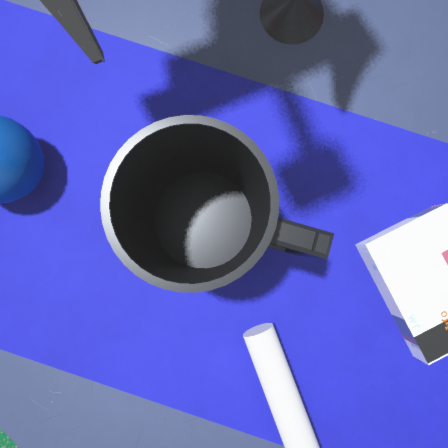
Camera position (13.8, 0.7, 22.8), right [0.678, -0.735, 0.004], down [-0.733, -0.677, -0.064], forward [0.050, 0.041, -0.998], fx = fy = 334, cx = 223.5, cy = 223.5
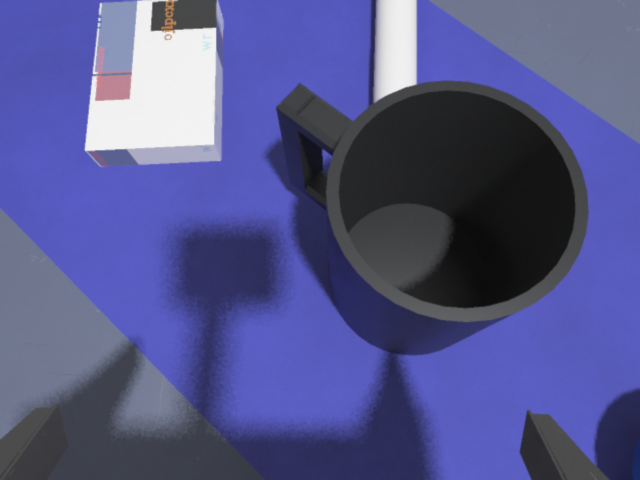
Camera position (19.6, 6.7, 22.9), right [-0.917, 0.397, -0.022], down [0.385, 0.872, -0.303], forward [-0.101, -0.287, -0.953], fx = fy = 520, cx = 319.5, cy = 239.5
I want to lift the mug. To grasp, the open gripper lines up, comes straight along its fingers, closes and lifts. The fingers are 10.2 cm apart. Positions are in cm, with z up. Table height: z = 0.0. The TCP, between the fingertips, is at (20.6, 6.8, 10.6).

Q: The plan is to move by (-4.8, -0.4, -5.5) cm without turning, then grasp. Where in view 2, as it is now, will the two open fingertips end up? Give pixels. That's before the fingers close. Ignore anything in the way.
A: (279, 347) and (585, 350)

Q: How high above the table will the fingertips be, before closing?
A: 5.1 cm

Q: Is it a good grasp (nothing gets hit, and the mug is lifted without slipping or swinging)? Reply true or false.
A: false

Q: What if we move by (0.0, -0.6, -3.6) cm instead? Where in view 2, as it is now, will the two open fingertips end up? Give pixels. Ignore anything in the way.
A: (119, 401) and (468, 405)

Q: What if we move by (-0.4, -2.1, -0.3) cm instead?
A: (63, 333) and (486, 336)
